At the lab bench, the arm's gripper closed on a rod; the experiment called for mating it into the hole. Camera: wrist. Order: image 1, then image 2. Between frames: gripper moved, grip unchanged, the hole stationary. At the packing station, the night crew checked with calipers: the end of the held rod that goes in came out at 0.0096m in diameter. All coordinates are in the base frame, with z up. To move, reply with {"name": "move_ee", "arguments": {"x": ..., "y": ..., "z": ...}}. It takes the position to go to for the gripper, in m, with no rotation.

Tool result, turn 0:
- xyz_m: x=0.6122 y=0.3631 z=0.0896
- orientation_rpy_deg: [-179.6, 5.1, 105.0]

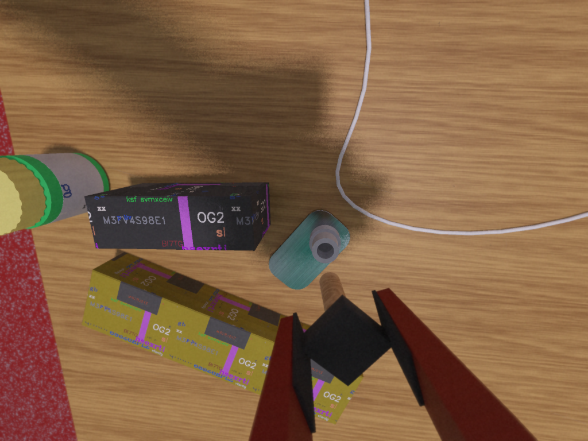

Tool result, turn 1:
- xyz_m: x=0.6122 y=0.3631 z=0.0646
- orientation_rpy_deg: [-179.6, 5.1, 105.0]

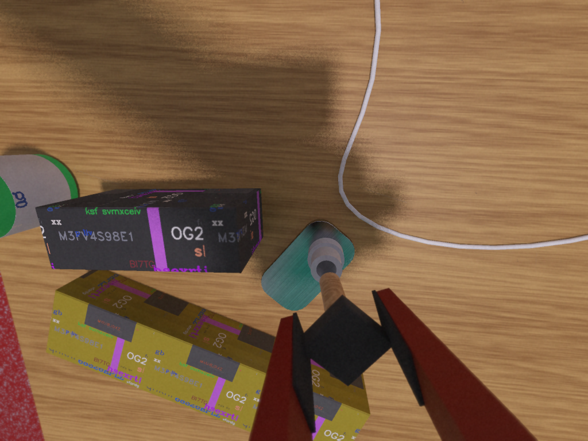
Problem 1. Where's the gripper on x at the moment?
0.6122 m
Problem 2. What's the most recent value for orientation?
[-179.6, 5.1, 105.0]
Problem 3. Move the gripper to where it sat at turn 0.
{"name": "move_ee", "arguments": {"x": 0.6122, "y": 0.3631, "z": 0.0896}}
